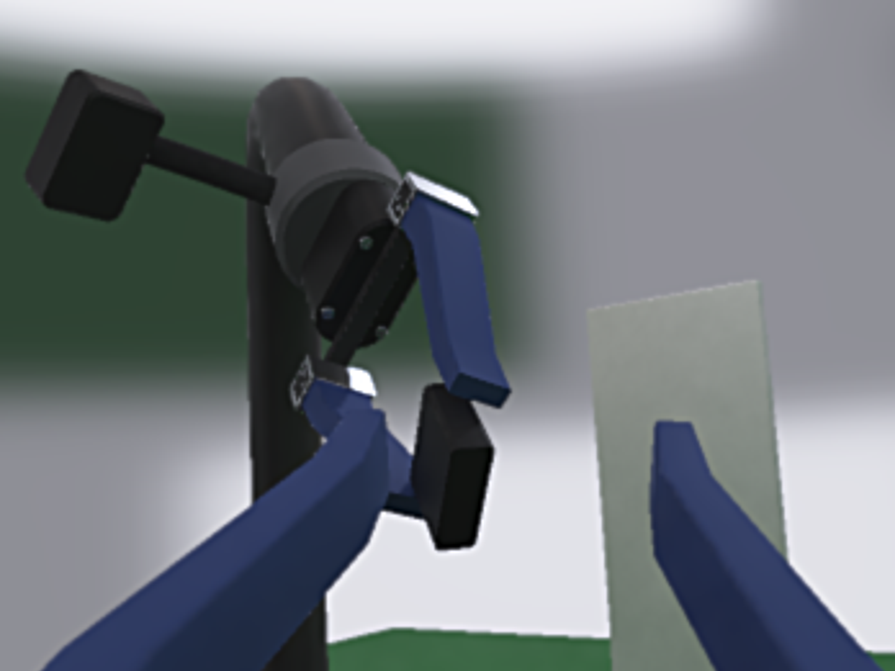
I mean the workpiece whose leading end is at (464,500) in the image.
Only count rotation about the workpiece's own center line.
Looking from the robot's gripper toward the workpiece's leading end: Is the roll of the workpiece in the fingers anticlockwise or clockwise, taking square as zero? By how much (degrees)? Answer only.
Clockwise, 21 degrees
